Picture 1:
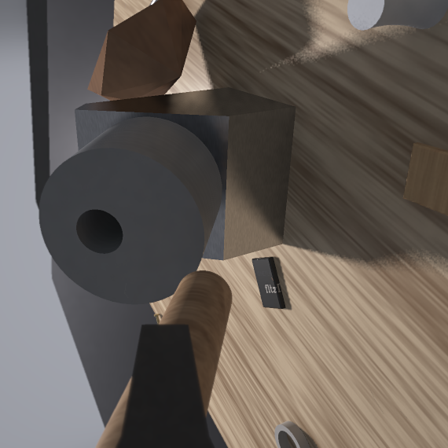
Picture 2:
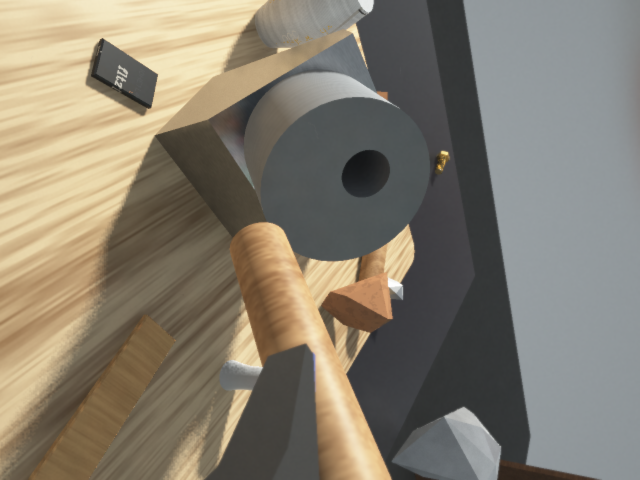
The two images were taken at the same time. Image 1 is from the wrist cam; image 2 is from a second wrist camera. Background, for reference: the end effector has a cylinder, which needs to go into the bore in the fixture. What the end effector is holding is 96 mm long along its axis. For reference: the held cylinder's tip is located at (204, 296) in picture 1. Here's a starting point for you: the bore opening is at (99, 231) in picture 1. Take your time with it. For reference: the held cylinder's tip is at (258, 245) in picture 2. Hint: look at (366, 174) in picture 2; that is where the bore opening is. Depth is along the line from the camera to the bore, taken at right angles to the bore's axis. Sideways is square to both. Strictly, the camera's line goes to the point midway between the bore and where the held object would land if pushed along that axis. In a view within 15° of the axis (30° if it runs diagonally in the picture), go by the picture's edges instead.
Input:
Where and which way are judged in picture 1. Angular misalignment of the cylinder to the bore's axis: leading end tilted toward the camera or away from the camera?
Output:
Away
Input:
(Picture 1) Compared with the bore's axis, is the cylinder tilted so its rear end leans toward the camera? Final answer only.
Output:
Yes
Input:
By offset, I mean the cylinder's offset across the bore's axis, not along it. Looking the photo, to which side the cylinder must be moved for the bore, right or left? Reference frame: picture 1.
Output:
Left
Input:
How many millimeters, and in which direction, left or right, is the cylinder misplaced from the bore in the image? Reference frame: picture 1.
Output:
41.3 mm, right
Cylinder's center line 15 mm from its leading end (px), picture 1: (196, 318)
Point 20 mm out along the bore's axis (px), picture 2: (388, 199)
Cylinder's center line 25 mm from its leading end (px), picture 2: (280, 305)
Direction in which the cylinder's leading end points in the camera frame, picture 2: [-0.32, -0.63, 0.71]
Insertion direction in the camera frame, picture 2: [-0.27, -0.51, 0.82]
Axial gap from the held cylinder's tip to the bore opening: 19.0 mm
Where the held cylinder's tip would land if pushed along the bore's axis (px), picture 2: (249, 216)
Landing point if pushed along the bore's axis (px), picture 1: (213, 266)
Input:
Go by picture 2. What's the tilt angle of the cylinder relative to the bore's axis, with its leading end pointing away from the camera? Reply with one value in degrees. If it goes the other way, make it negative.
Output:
-10
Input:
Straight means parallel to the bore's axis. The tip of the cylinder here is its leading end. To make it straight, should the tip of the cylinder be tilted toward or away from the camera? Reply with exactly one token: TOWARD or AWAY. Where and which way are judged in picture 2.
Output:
AWAY
